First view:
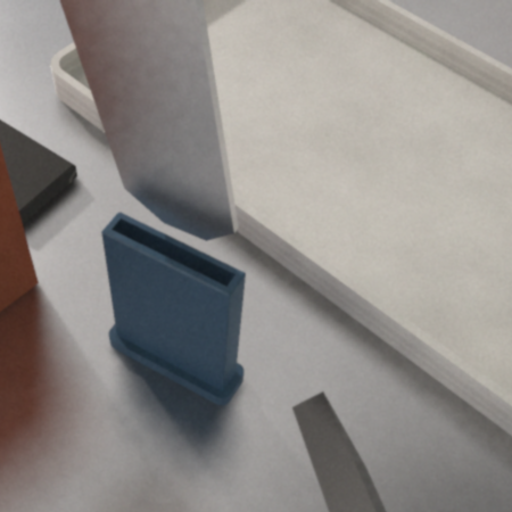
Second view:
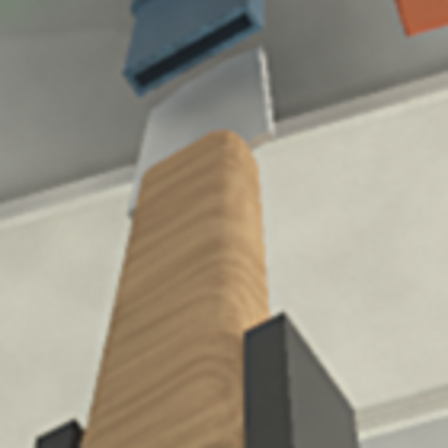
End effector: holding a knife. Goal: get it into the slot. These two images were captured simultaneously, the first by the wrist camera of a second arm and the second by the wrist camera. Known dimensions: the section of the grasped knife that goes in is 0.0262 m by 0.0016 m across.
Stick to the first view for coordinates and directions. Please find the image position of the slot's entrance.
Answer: (172,251)
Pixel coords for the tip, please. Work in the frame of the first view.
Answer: (185,230)
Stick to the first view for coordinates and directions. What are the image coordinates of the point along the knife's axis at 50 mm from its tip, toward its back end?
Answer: (137,41)
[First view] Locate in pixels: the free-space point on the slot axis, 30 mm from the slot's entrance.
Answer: (169,145)
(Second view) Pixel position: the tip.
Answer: (207,73)
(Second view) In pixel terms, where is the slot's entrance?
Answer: (192,51)
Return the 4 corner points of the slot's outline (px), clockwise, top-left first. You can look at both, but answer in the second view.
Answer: (131,75), (245,11), (254,25), (141,89)
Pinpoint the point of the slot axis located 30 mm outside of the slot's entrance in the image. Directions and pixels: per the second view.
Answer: (185,110)
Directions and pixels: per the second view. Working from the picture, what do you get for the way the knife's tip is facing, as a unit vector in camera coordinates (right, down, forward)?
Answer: [-0.08, -0.28, 0.96]
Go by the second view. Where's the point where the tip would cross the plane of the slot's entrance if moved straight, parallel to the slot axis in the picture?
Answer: (207,72)
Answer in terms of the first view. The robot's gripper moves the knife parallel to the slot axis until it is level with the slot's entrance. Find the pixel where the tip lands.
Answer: (185,232)
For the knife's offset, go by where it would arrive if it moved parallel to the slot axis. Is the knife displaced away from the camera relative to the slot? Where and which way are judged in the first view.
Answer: Yes
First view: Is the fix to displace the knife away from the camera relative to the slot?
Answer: No
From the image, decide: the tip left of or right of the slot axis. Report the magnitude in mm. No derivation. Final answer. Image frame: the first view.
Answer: right, 2.9 mm
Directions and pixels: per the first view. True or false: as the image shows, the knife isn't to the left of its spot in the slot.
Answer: True
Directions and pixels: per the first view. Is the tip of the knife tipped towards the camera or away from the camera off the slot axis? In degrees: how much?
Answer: away, 3 degrees
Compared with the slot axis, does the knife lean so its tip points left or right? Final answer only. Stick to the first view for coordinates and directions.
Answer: right
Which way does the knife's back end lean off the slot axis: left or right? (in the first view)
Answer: left
